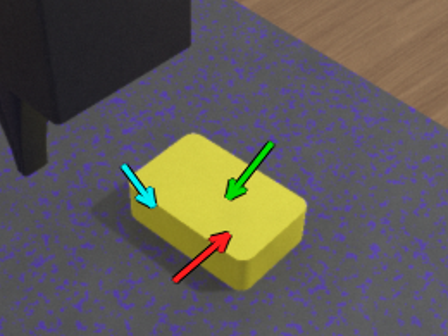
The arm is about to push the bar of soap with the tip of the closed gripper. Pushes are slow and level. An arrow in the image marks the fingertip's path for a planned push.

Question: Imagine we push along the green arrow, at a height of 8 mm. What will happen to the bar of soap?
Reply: It slides along with almost no turn.
